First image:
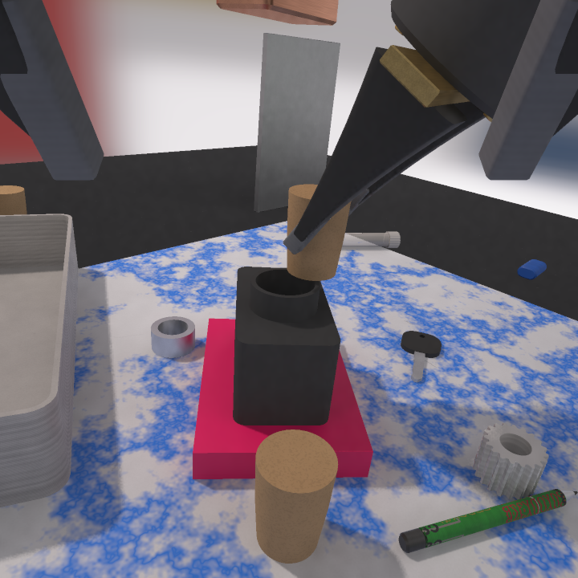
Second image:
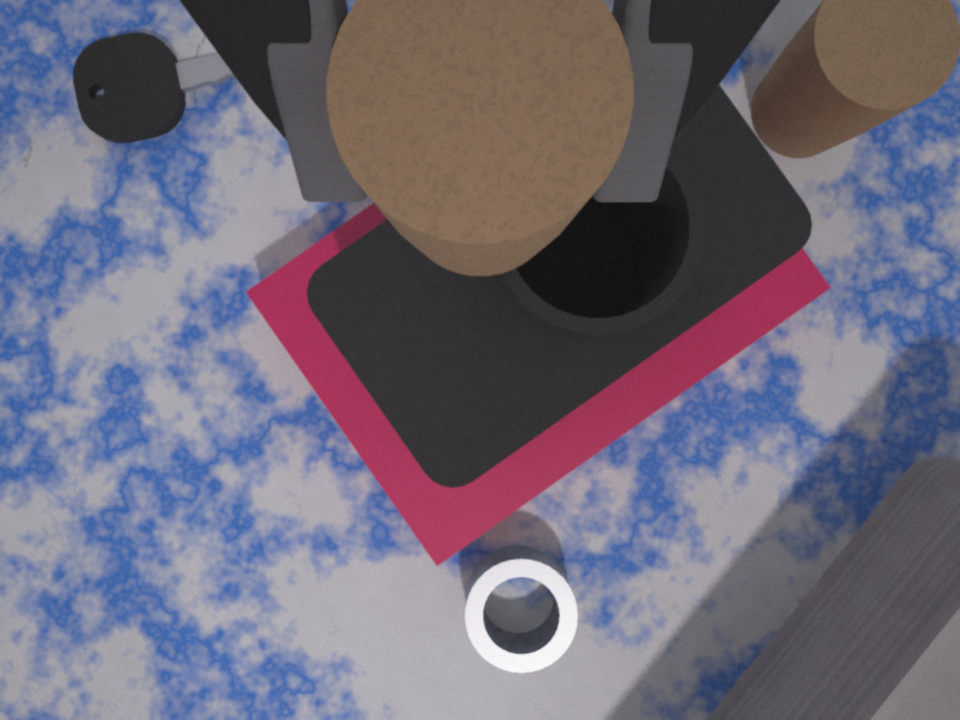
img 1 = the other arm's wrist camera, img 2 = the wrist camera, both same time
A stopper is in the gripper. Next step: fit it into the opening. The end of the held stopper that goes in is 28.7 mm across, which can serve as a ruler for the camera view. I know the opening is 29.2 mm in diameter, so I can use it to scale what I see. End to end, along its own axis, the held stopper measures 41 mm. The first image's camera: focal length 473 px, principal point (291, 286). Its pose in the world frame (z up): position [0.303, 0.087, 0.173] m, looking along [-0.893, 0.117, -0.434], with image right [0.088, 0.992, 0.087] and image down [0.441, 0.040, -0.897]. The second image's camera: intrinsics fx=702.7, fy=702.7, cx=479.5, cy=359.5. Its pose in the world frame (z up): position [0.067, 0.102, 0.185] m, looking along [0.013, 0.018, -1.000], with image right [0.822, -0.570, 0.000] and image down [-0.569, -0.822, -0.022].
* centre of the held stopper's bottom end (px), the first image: (311, 270)
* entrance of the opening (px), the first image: (285, 281)
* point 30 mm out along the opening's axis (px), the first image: (290, 223)
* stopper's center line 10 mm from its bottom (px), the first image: (313, 252)
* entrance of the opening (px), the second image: (597, 226)
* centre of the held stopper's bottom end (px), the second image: (480, 196)
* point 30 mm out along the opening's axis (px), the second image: (641, 171)
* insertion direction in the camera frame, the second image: [0.00, 0.02, 1.00]
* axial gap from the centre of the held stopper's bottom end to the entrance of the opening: 1 mm
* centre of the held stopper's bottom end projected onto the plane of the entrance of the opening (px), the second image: (480, 198)
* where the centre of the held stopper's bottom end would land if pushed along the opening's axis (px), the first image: (311, 272)
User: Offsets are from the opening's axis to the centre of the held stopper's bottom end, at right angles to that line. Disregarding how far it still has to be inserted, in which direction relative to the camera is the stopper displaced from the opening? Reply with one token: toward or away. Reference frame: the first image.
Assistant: away
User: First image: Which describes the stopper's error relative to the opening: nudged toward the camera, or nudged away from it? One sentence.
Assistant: It's nudged away from the camera.
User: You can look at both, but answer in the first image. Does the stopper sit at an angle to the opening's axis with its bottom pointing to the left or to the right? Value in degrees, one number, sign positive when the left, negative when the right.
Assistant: 0
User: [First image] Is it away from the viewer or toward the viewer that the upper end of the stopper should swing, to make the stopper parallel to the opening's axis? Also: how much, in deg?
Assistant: 0°
